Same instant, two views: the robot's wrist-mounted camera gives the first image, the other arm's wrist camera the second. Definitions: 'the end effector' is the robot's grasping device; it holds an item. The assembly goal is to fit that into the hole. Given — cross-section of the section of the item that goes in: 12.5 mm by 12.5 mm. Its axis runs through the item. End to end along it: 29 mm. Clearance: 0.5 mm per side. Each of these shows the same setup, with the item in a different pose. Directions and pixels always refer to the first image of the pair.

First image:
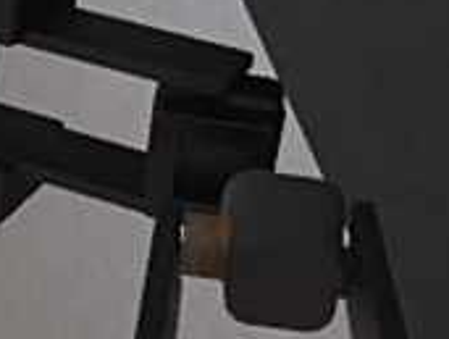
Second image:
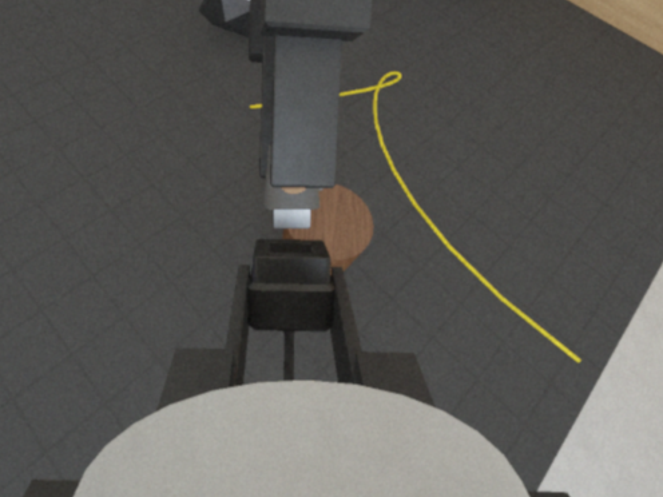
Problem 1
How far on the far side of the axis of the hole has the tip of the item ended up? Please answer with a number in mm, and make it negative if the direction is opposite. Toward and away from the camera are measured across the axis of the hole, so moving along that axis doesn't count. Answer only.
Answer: 2.2
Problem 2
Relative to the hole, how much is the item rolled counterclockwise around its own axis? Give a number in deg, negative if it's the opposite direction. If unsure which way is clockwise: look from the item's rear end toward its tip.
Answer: 2
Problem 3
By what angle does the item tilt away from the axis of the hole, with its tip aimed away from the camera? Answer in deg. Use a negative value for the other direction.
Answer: 1
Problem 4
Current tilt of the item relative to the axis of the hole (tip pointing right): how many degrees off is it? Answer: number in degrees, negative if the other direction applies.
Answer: 1
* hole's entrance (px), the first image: (209, 175)

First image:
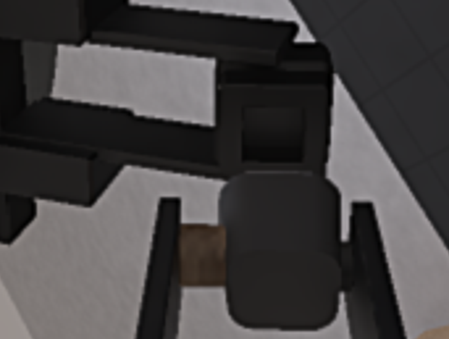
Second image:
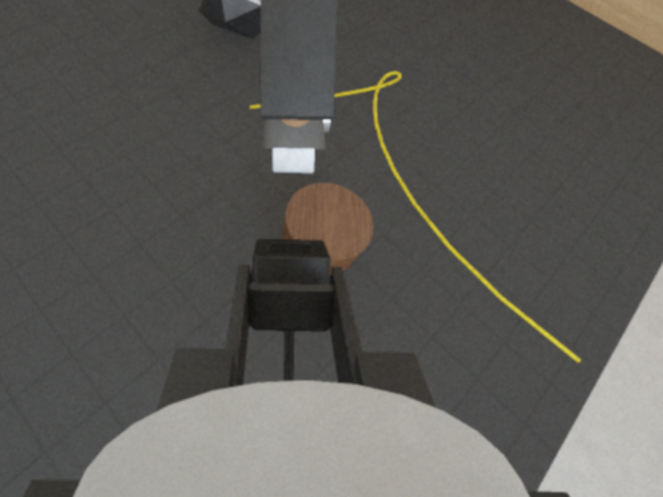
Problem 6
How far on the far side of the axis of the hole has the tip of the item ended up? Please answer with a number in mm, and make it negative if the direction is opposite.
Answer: 0.0
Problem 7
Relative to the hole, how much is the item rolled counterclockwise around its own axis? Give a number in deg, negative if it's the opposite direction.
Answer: 0
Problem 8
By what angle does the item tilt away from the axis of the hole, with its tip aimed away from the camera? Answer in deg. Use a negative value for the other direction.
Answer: 0
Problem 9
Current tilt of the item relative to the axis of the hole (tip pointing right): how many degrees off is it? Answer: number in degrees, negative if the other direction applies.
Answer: 0
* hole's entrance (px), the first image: (274, 136)

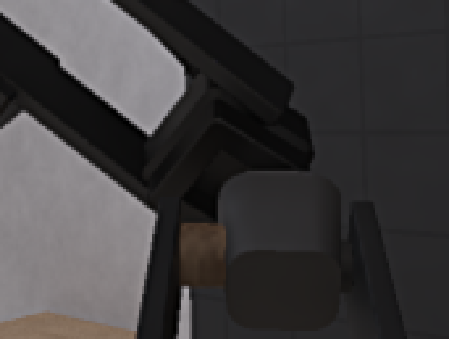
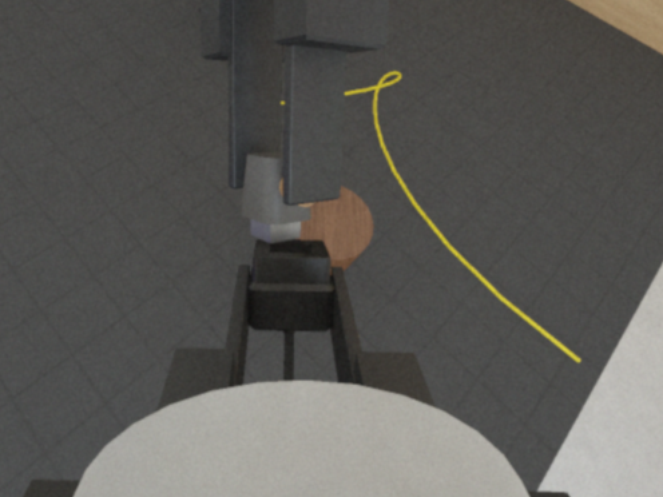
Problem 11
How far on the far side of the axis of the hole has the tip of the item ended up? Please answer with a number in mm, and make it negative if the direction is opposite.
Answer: 0.9
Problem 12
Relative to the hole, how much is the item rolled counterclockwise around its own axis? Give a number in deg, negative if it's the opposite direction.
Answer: 35
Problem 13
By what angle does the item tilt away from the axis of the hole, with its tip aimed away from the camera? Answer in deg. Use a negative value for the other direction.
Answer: 2
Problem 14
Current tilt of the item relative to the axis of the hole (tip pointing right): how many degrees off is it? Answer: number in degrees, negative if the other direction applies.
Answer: 2
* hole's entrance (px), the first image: (229, 192)

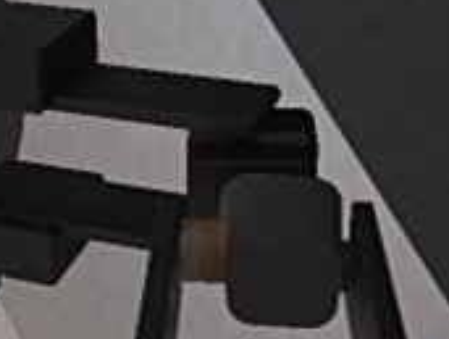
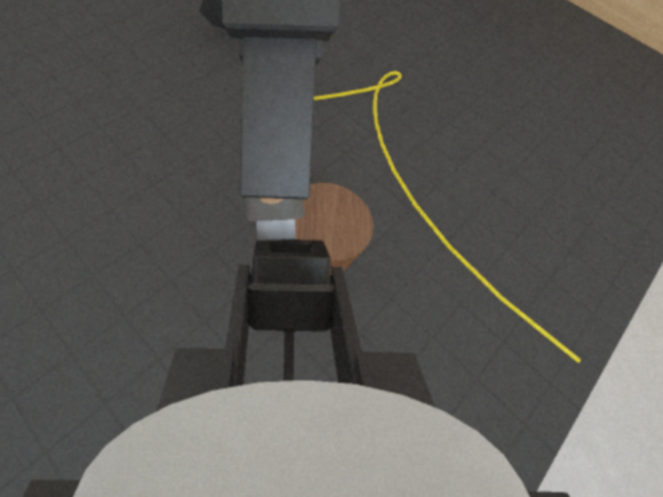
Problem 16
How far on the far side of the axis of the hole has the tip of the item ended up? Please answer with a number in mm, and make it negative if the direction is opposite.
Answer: -4.3
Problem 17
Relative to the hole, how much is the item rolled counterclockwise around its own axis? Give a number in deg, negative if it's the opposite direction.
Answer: -2
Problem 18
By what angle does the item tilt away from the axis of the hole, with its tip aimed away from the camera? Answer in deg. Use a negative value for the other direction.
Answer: 4
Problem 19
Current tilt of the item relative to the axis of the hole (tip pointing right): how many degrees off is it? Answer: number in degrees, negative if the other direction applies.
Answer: 0
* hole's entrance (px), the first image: (251, 216)
